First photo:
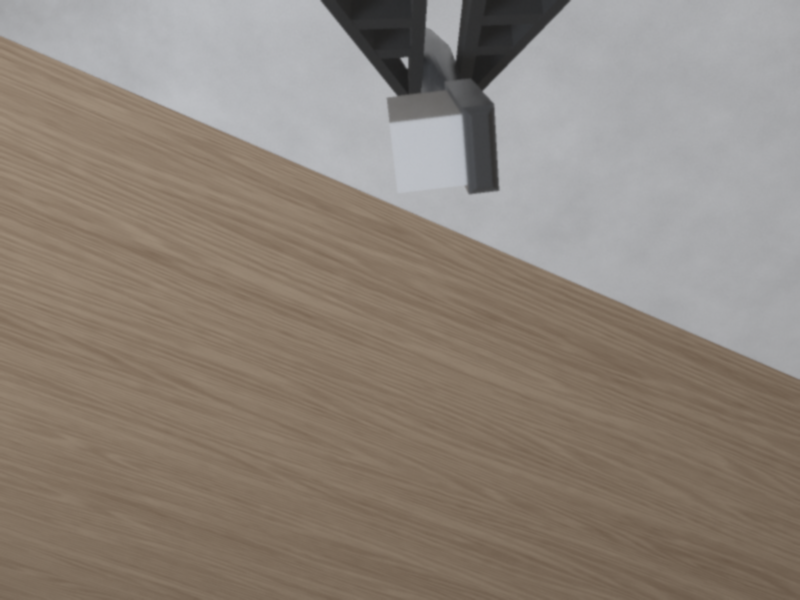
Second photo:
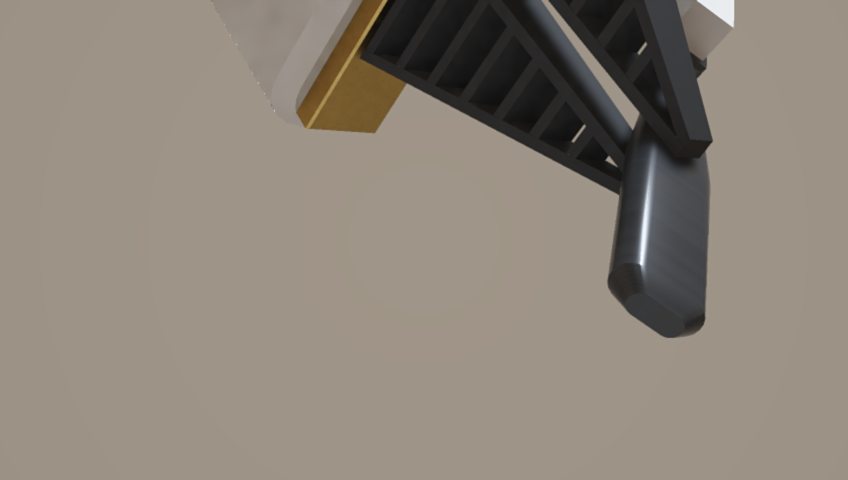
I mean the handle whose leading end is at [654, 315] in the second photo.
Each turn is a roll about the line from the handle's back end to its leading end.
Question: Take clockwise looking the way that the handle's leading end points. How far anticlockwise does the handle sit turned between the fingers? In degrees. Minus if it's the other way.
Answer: 4.7
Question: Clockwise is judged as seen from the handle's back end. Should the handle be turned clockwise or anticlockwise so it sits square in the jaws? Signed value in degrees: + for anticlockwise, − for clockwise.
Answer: -4.7
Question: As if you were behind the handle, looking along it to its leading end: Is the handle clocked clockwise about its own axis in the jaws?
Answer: No
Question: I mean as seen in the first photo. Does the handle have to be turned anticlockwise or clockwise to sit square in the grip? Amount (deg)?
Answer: Clockwise, 4.7 degrees
